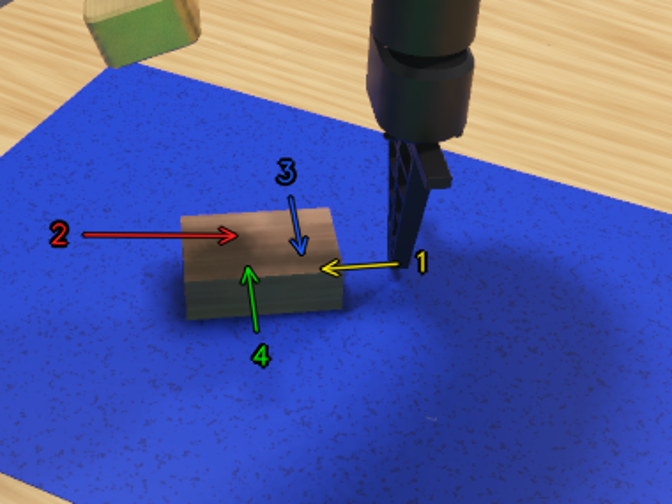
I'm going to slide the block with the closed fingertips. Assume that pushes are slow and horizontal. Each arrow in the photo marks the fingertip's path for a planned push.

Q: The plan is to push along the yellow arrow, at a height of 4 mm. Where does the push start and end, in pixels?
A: From (397, 263) to (323, 269)

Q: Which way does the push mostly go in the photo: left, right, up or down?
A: left

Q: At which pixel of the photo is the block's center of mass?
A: (260, 262)

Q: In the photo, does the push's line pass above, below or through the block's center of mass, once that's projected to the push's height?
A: Through it

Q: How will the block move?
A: It slides along with almost no turn.
